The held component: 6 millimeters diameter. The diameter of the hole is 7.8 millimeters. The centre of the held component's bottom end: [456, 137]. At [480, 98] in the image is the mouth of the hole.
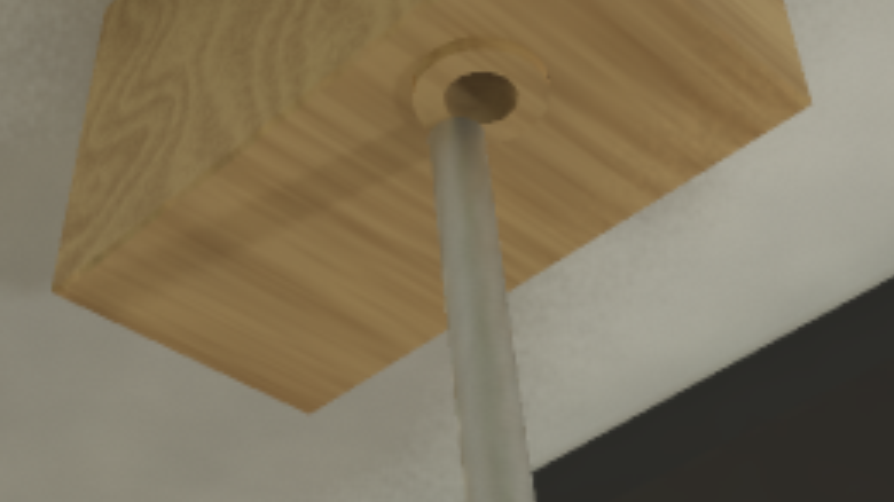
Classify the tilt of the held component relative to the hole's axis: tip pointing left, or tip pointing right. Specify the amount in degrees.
left, 3 degrees
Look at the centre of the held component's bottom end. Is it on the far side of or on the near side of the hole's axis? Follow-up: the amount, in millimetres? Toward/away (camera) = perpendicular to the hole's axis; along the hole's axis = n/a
far side, 5 mm
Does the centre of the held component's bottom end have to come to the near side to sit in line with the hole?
yes
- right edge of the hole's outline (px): [518, 96]
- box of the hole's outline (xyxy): [443, 72, 518, 124]
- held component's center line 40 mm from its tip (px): [495, 464]
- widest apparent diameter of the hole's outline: 75 px
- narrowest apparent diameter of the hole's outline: 52 px
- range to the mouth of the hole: 15.3 cm
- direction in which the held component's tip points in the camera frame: [-0.10, -0.72, 0.69]
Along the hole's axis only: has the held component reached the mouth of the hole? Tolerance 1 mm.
yes
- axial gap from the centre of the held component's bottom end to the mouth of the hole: 0 mm
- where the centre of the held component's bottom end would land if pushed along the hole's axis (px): [456, 134]
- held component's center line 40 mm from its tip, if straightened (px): [471, 469]
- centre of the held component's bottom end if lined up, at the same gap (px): [481, 100]
